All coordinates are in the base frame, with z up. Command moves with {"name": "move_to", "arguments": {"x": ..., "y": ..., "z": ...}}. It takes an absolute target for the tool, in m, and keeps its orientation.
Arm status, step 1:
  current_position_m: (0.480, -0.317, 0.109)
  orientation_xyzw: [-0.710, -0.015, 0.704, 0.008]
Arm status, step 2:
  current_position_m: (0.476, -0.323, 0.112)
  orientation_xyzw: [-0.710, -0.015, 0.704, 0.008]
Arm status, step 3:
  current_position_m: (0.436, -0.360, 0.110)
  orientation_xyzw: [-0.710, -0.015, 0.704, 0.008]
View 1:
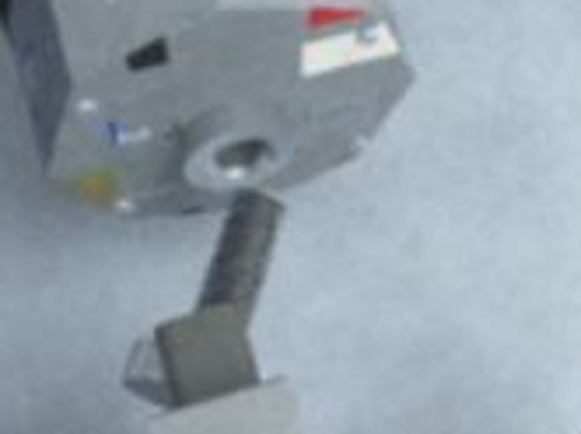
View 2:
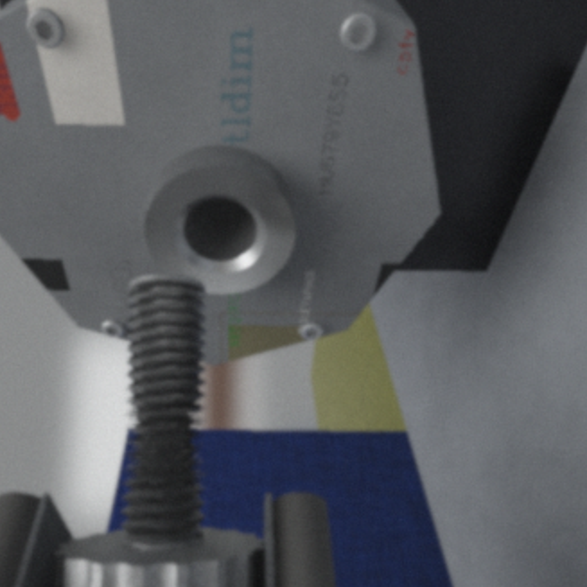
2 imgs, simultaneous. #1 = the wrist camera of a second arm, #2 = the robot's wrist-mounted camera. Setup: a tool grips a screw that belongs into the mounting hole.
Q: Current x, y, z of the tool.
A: (0.436, -0.360, 0.110)

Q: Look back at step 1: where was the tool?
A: (0.480, -0.317, 0.109)

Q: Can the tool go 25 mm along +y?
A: {"name": "move_to", "arguments": {"x": 0.436, "y": -0.335, "z": 0.110}}
